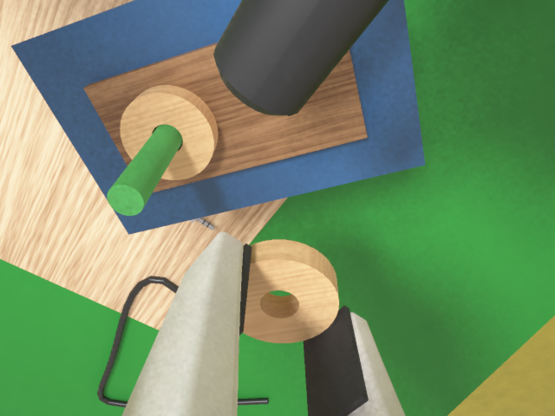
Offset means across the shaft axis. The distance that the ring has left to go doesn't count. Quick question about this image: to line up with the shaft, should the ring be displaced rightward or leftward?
It should be displaced leftward.
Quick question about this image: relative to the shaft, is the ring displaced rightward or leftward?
It's displaced rightward.
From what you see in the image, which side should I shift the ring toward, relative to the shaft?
The left
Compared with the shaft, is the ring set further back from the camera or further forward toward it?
Further back
